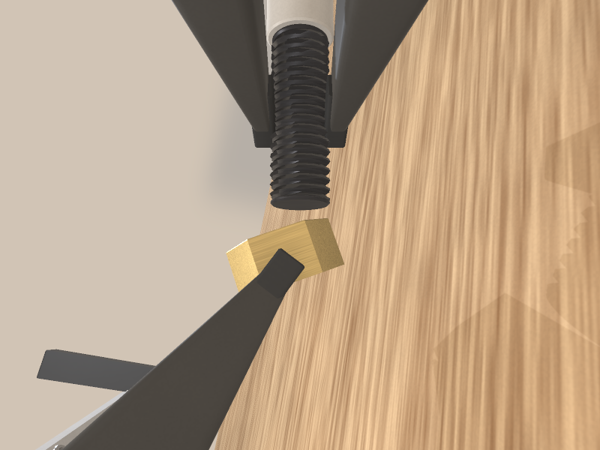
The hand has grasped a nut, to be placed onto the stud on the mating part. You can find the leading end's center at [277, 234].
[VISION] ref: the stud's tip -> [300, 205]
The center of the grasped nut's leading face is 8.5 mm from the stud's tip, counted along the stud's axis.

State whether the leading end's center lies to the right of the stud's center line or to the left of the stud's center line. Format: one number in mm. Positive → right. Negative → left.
-7.6
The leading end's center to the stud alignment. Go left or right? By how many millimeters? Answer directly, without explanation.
7.6 mm right
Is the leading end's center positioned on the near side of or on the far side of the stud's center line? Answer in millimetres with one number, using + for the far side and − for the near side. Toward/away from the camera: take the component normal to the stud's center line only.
+10.1
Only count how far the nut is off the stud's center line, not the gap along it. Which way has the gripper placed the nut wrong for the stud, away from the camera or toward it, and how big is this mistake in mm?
Away from the camera, 10.1 mm.
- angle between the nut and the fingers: 56°
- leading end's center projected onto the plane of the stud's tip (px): [277, 210]
